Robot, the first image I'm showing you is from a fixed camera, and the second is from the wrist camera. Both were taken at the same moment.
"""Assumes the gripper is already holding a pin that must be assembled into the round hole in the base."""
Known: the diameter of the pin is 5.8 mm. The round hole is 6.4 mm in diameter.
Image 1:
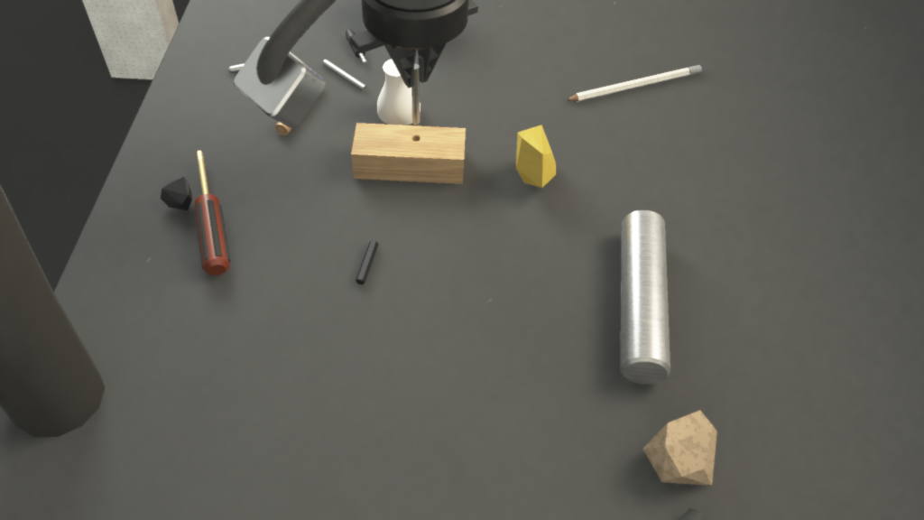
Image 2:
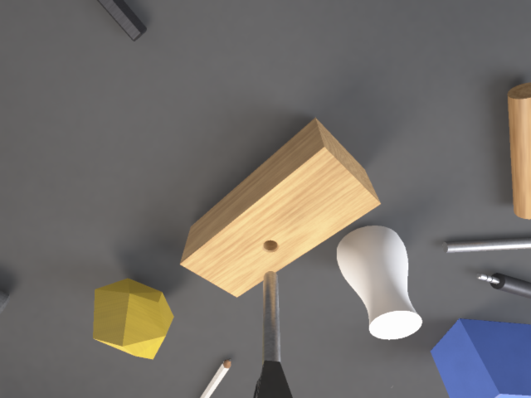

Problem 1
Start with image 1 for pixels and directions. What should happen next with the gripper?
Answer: It's lined up and straight, so slide it straight in.
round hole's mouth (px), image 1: x=416, y=138
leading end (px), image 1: x=416, y=123
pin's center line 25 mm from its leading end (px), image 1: x=415, y=97
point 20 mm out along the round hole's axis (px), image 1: x=415, y=118
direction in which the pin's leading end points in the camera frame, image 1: [-0.03, 0.63, 0.78]
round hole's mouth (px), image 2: x=270, y=246
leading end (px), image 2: x=270, y=272
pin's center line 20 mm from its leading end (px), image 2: x=271, y=317
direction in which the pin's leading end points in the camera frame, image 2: [0.00, -0.60, 0.80]
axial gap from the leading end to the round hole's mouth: 14.5 mm
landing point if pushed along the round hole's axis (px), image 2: x=270, y=246
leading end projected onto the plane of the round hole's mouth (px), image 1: x=416, y=138
